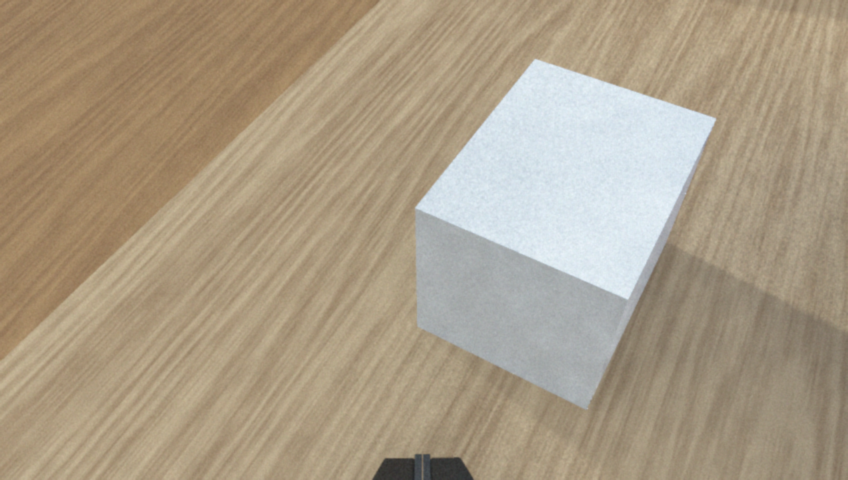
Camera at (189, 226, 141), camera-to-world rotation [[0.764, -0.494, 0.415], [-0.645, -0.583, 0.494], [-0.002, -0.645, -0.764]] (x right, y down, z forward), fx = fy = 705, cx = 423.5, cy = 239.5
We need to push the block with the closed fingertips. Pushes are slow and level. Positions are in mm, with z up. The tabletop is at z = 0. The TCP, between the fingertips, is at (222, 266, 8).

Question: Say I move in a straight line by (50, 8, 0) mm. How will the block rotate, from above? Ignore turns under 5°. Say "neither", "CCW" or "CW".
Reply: CCW
